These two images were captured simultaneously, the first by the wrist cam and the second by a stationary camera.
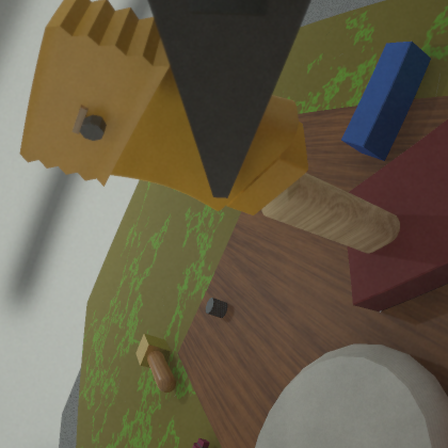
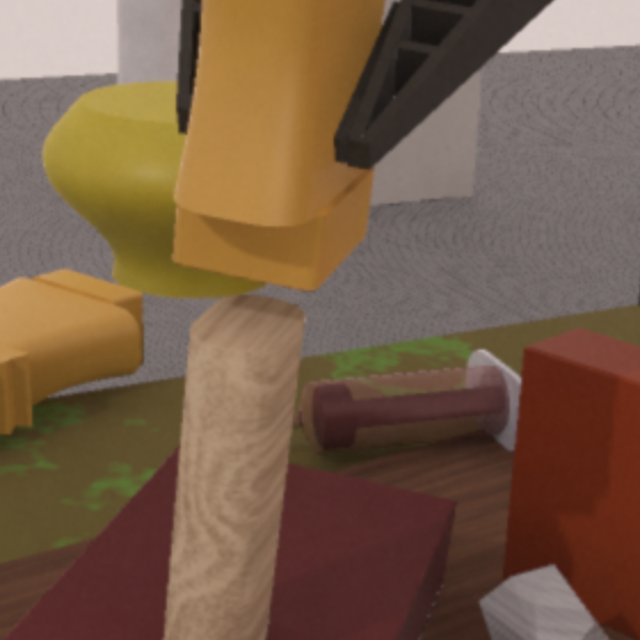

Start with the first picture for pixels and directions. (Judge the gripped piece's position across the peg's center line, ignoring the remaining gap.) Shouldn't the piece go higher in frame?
No
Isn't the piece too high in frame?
Yes
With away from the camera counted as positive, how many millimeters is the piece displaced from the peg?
-7.2 mm
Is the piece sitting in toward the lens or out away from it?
in
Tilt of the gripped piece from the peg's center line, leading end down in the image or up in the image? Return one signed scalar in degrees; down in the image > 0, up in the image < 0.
0
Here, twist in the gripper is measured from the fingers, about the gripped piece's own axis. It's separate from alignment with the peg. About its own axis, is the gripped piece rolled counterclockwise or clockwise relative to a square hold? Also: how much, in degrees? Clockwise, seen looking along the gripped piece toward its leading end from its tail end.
0°
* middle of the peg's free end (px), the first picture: (279, 192)
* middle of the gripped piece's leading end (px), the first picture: (277, 170)
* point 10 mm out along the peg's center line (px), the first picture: (257, 183)
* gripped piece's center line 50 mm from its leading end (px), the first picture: (143, 117)
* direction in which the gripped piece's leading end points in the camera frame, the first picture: [0.90, 0.29, 0.34]
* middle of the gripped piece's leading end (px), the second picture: (273, 249)
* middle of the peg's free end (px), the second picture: (249, 321)
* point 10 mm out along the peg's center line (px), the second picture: (256, 256)
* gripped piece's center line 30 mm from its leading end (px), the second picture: (296, 45)
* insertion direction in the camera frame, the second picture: [-0.13, 0.88, 0.46]
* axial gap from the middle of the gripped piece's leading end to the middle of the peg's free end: 8.3 mm
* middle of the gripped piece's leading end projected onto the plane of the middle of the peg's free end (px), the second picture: (268, 301)
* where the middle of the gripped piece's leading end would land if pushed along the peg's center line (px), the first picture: (296, 178)
